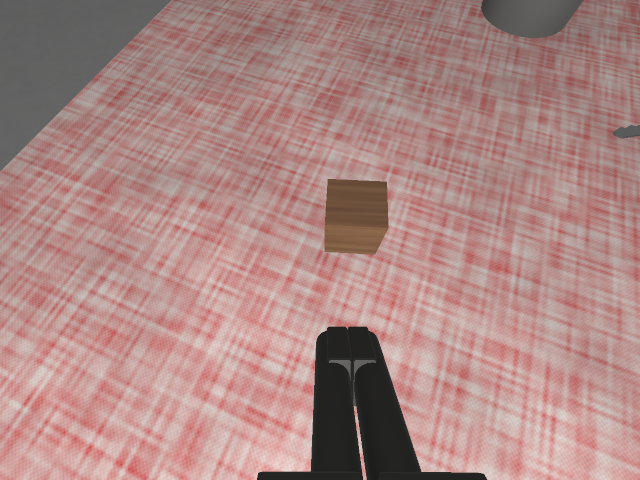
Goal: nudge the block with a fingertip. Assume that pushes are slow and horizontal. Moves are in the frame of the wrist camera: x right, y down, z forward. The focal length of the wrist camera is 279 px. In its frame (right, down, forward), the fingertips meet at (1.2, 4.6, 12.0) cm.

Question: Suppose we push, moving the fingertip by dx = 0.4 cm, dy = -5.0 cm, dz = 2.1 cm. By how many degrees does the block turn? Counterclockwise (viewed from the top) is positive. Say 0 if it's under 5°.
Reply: 0

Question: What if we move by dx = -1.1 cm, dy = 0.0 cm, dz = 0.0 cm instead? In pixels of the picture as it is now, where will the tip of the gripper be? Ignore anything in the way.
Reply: (321, 347)

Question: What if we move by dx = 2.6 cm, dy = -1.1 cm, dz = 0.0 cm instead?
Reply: (407, 322)
